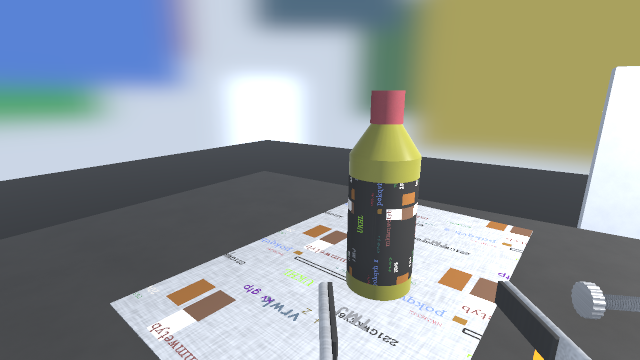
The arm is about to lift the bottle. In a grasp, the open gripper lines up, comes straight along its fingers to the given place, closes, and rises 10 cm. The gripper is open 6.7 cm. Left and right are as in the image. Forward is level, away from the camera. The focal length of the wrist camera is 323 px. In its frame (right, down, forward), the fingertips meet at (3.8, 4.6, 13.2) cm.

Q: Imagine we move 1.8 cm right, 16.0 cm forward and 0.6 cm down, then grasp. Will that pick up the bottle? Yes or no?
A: Yes

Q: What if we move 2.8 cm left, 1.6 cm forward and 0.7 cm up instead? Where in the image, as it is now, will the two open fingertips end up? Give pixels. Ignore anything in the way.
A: (269, 257) and (417, 256)

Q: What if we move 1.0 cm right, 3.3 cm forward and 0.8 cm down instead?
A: (349, 268) and (478, 267)

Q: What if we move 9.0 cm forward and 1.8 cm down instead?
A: (327, 238) and (423, 237)
